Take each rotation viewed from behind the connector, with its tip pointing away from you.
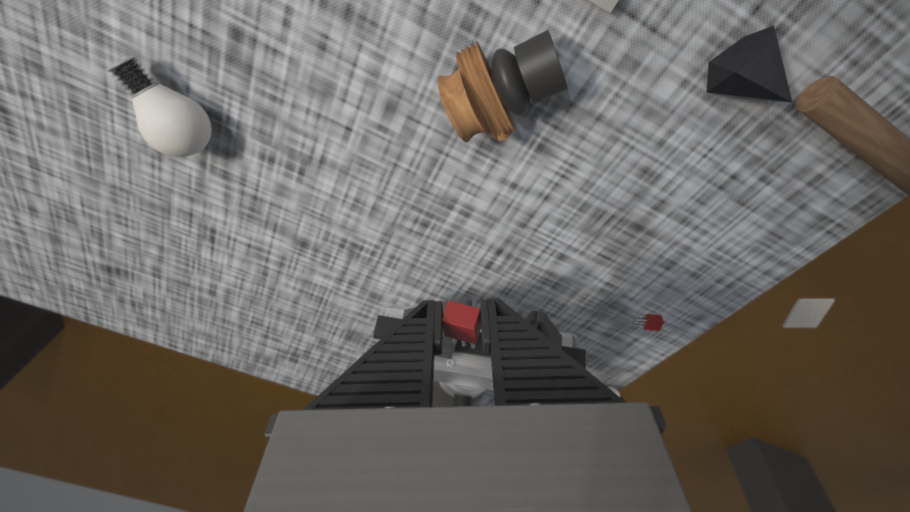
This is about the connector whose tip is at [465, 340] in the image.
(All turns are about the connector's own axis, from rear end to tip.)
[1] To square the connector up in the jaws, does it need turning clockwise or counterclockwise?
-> counterclockwise
